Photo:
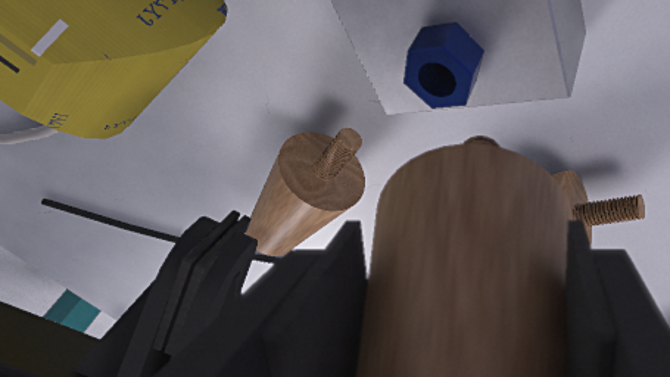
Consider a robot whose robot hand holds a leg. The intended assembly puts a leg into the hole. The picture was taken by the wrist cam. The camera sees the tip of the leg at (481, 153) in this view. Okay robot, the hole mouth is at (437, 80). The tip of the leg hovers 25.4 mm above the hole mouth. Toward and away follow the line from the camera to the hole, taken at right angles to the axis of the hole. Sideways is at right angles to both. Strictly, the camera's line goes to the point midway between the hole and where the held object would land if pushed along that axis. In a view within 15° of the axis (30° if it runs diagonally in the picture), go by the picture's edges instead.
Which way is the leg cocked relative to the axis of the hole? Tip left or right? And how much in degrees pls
left, 7°

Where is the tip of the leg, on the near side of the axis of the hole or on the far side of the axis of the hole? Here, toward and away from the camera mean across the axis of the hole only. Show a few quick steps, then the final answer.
Tip at (481, 153), hole at (437, 80)
Gap along the axis ≈ 25.4 mm
Pushed straight in, it lands at (510, 74)
Its miss has a component of 37.9 px to the near side
Scale that way ≈ 3.88 px/mm
Offset = 37.9 / 3.88 = 9.8 mm
Final answer: near side

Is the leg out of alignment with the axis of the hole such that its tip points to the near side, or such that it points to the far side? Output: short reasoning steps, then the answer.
Tip at (481, 153)
30 mm back along its center line: (471, 269)
If it were straight, that would be at (432, 285)
The difference has a component of 25.6 px to the near side
At about 3.98 px/mm, that's 25.6 / 3.98 = 6.4 mm
Its tail end leans asin(6.4 / 30) = 12° that way, so its tip points to the far side
Final answer: far side
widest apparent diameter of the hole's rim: 41 px
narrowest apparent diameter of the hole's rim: 31 px
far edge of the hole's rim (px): (431, 94)
